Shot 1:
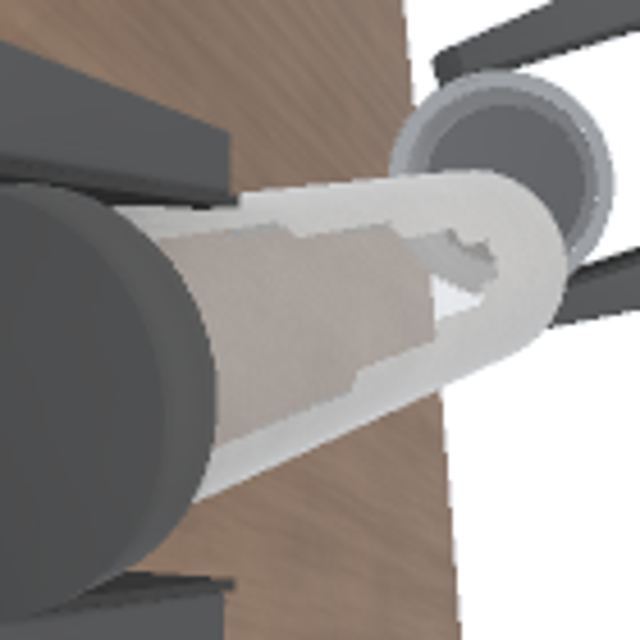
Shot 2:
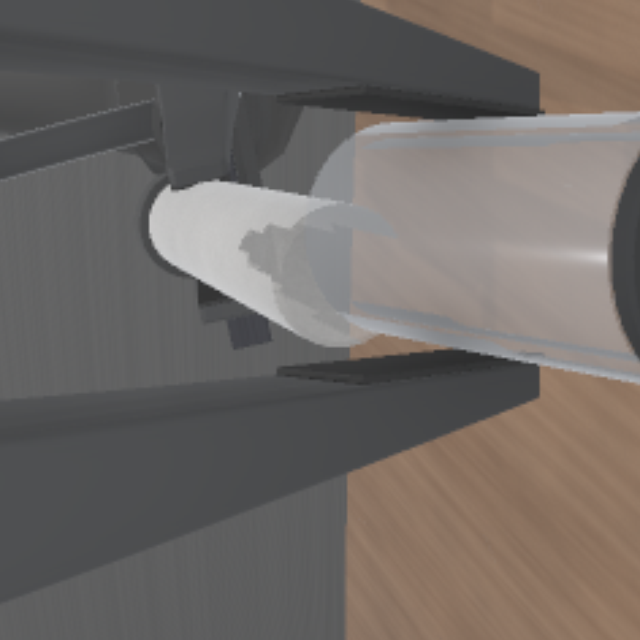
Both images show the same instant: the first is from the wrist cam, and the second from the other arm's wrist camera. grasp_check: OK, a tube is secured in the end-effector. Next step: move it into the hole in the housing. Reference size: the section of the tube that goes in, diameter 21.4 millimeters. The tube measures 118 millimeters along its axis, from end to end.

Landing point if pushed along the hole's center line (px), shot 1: (478, 259)
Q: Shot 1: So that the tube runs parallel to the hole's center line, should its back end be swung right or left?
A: Right
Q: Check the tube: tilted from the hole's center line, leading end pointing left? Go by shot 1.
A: No
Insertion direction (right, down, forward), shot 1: [0.17, -0.09, 0.98]
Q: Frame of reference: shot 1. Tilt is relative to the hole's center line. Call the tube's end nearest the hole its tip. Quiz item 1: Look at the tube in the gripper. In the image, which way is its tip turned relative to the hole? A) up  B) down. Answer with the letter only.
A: A
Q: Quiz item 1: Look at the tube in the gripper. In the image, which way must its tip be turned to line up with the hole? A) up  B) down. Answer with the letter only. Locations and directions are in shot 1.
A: B
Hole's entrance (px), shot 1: (501, 183)
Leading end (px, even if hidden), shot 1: (474, 266)
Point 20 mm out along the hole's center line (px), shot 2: (318, 222)
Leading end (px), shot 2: (344, 276)
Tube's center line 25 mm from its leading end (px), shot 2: (296, 259)
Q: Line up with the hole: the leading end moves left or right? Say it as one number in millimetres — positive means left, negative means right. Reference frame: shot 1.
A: -2.6
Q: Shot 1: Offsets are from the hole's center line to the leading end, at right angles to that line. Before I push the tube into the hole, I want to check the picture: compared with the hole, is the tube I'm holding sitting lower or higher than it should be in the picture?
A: lower
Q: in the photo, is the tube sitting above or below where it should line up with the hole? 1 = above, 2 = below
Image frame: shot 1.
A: 2
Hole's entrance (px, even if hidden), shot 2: (396, 228)
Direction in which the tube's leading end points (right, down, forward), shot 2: [0.42, 0.08, -0.90]
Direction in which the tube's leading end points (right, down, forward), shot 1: [0.39, -0.12, 0.91]
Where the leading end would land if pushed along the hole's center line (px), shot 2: (428, 288)
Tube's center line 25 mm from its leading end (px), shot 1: (411, 283)
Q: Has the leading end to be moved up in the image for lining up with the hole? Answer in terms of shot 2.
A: Yes
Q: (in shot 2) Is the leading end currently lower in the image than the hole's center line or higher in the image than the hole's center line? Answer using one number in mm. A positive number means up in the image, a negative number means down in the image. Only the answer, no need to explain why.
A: -7.4
